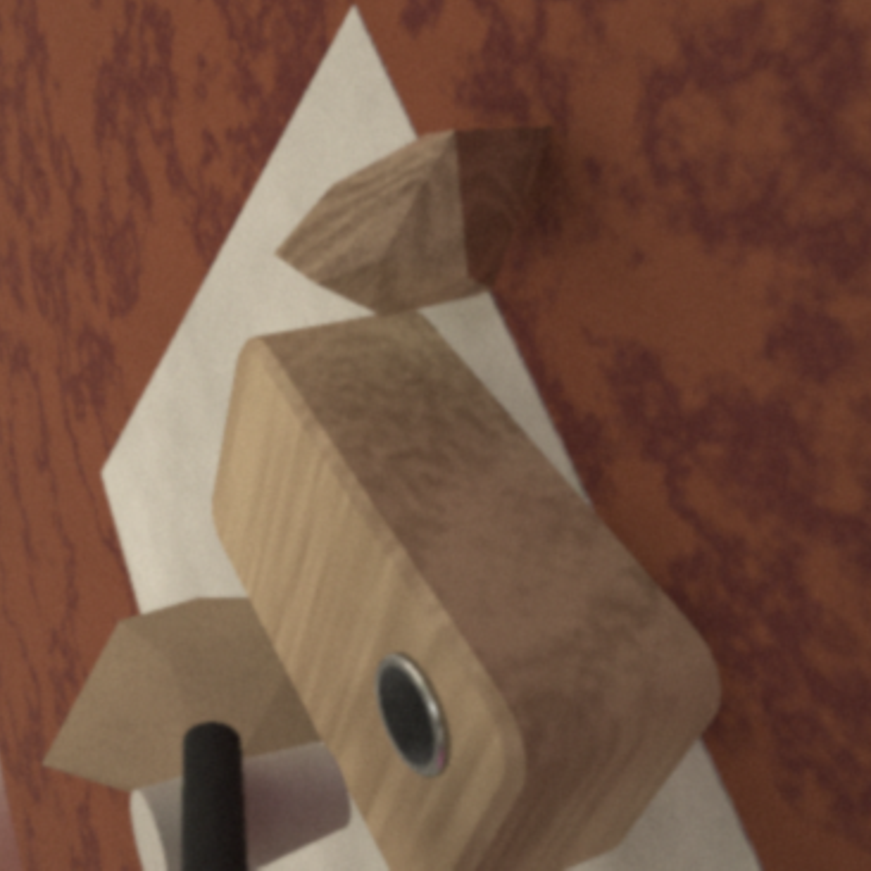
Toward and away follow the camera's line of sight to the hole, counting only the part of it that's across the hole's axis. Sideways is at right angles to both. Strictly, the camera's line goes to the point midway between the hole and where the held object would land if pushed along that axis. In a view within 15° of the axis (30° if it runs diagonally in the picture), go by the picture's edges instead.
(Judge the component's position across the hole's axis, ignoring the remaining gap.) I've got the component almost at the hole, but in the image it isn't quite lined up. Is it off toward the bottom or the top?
bottom

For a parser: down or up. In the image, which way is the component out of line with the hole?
down

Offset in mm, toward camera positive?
-7 mm

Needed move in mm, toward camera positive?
7 mm
